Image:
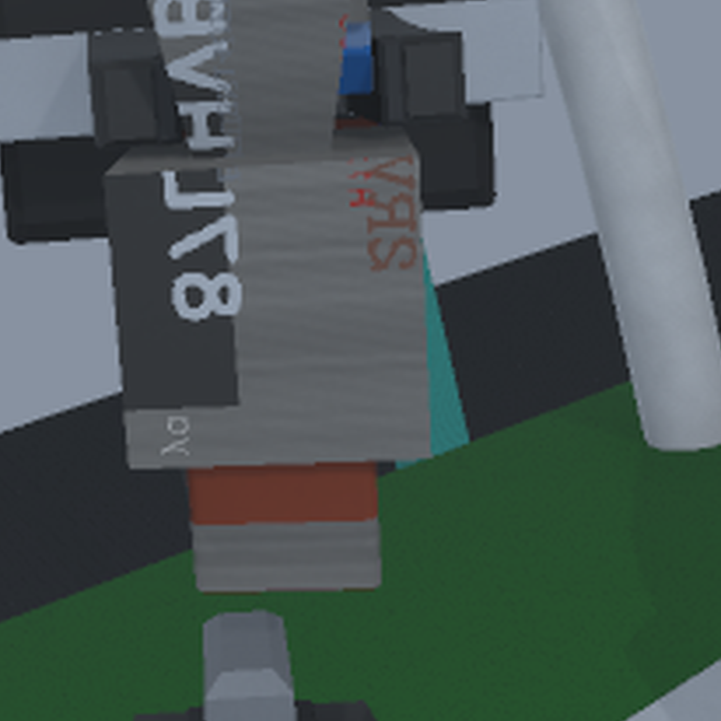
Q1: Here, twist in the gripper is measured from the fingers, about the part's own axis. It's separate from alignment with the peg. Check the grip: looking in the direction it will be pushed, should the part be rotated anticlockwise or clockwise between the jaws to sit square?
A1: It should be rotated anticlockwise between the jaws.
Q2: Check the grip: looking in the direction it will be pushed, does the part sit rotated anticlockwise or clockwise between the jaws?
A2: It sits rotated clockwise between the jaws.
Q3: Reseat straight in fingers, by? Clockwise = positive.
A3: -5°
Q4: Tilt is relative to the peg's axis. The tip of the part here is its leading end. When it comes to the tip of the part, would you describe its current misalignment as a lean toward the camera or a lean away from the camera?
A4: Away
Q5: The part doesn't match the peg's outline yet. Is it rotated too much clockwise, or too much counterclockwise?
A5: It's rotated too much clockwise.
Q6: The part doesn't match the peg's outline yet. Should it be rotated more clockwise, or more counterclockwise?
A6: It should be rotated more counterclockwise.
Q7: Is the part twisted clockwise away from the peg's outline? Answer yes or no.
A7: Yes
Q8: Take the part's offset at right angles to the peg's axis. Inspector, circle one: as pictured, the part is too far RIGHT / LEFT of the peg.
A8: Right
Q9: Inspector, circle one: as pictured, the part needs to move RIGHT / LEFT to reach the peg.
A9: Left
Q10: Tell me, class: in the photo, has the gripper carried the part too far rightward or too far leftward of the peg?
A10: It has carried it too far rightward.
